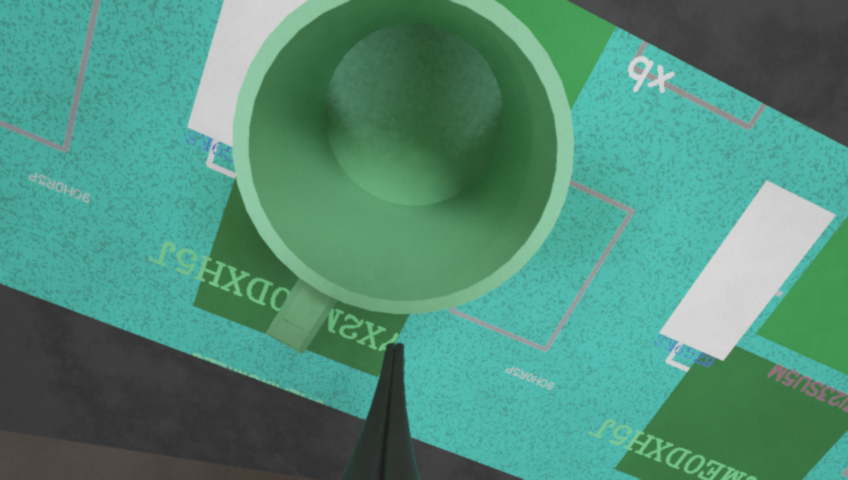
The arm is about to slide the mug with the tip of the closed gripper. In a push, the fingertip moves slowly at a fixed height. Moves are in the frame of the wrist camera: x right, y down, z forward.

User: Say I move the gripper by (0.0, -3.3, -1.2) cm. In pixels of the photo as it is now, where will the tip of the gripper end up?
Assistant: (394, 238)

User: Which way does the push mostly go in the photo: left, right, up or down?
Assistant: up

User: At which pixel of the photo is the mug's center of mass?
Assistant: (400, 148)

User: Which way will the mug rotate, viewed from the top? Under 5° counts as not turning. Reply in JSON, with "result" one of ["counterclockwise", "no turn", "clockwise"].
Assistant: {"result": "no turn"}

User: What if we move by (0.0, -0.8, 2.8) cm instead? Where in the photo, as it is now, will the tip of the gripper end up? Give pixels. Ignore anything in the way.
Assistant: (400, 308)

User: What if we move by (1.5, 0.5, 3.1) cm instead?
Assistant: (440, 344)

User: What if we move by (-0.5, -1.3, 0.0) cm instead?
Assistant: (377, 307)

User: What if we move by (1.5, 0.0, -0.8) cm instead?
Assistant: (447, 355)

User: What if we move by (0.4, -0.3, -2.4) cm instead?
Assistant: (405, 357)

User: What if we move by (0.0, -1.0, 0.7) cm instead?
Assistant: (397, 312)
